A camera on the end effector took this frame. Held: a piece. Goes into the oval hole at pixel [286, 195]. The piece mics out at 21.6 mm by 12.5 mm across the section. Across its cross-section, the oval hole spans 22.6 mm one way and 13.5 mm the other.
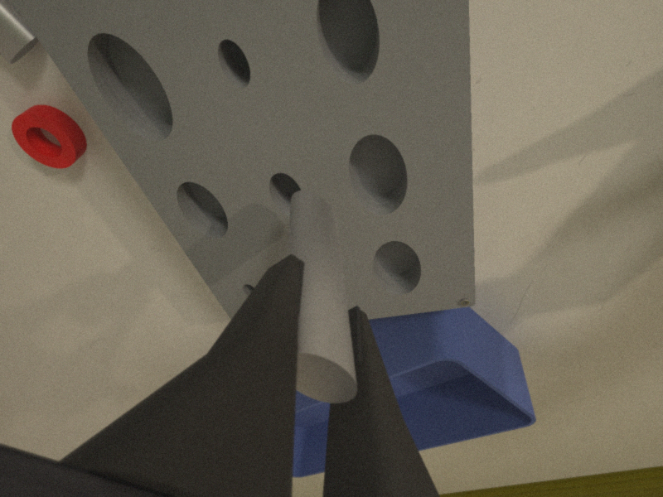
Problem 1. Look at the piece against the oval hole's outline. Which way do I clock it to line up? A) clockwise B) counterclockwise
A
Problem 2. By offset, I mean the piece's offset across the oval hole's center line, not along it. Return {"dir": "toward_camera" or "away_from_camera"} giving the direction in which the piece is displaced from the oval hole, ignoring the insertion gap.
{"dir": "toward_camera"}
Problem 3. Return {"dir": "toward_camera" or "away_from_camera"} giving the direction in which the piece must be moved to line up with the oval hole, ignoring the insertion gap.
{"dir": "away_from_camera"}
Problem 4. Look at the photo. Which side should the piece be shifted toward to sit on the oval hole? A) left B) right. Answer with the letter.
A
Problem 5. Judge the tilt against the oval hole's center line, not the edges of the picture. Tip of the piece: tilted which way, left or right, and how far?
3.6° to the left
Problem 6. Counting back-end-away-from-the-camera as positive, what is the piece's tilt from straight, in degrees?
-8.0 degrees
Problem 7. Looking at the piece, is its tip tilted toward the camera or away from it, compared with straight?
away
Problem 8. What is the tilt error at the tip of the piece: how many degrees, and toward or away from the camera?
8.0° away from the camera
